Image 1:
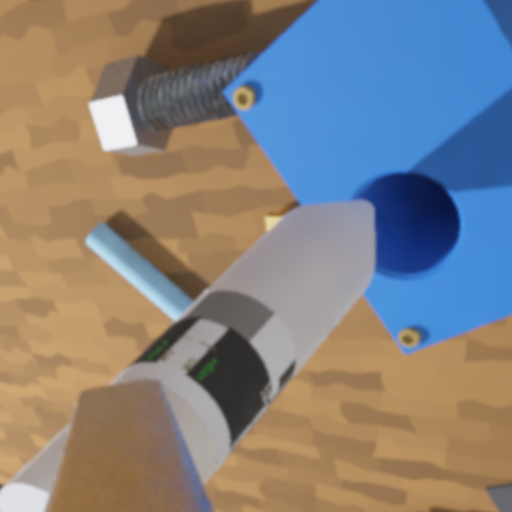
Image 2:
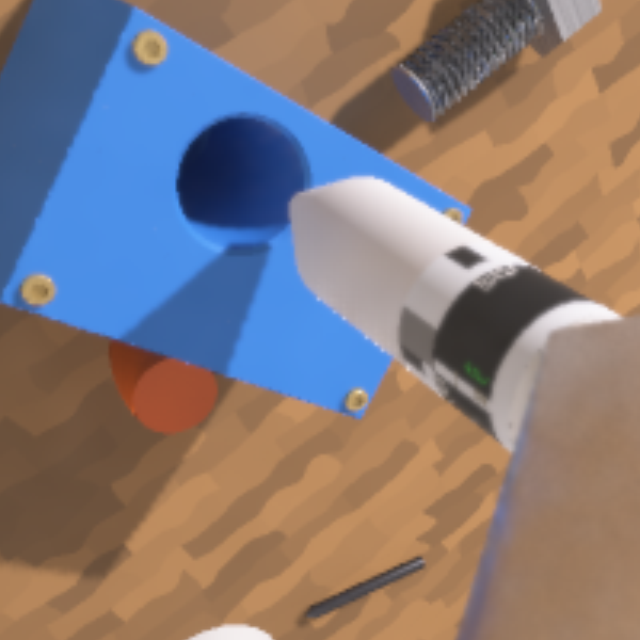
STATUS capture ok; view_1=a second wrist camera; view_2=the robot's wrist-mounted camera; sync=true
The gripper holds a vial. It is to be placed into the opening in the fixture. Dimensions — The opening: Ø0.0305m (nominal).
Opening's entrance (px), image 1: (401, 227)
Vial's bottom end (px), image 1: (361, 212)
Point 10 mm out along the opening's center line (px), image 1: (387, 244)
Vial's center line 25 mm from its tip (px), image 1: (321, 255)
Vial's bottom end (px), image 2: (303, 207)
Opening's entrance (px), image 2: (245, 186)
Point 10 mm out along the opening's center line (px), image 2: (263, 199)
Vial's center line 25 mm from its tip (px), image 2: (354, 241)
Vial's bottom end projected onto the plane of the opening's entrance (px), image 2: (289, 197)
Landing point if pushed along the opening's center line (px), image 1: (373, 199)

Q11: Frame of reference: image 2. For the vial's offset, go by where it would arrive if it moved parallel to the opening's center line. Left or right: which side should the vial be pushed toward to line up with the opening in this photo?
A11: left

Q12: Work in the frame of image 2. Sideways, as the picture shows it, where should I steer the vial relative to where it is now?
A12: Further left
